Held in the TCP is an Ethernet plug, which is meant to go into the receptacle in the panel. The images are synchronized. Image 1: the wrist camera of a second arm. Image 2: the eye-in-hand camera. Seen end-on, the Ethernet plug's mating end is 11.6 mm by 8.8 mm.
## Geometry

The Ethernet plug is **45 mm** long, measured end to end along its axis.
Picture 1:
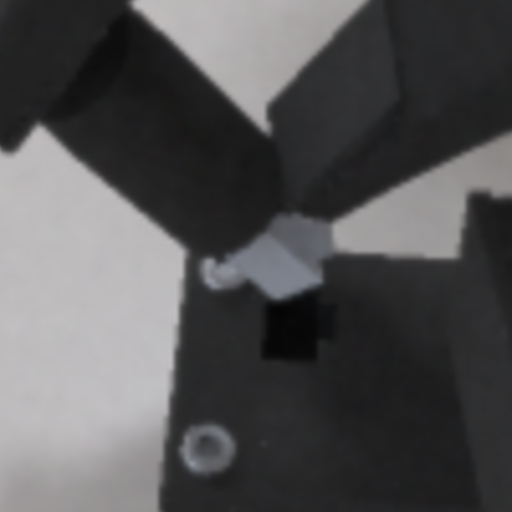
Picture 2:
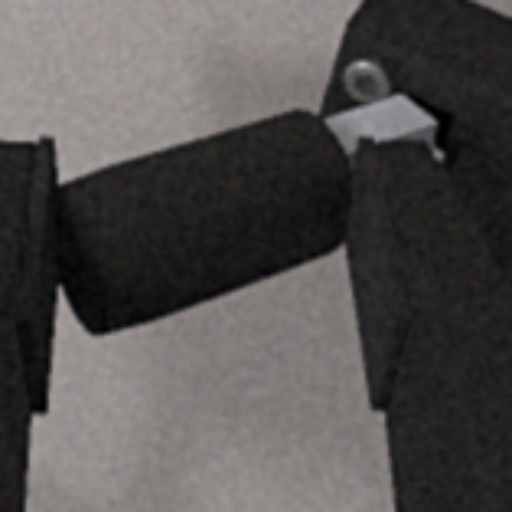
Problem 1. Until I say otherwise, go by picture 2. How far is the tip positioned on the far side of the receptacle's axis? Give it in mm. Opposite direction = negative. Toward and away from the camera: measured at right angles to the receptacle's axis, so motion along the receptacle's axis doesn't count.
-4.8
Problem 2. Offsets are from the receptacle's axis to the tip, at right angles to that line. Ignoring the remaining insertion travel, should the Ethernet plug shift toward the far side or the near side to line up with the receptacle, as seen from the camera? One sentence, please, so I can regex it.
It should shift toward the far side.
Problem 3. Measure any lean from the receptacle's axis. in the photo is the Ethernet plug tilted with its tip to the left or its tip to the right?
right
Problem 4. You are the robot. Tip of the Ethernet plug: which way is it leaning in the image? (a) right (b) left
a
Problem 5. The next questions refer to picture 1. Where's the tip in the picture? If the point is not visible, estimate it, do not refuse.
x=295, y=253
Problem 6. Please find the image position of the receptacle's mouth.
x=291, y=319
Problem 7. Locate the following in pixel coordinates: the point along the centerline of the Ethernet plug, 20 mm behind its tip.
x=207, y=173
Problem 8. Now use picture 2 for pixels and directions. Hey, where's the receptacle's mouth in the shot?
x=419, y=139
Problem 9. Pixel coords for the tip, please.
x=411, y=146
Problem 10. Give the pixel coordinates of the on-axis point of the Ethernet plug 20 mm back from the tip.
x=279, y=193
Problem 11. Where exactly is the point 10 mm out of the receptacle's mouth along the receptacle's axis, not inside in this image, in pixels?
x=395, y=183
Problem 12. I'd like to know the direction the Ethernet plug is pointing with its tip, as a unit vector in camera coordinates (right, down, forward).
[0.87, -0.22, 0.45]
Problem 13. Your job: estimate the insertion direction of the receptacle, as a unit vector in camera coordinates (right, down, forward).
[0.47, -0.48, 0.74]
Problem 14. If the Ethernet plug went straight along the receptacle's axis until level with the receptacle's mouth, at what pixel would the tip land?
x=430, y=111
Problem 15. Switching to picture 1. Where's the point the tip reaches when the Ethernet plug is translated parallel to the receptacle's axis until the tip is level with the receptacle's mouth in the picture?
x=293, y=286
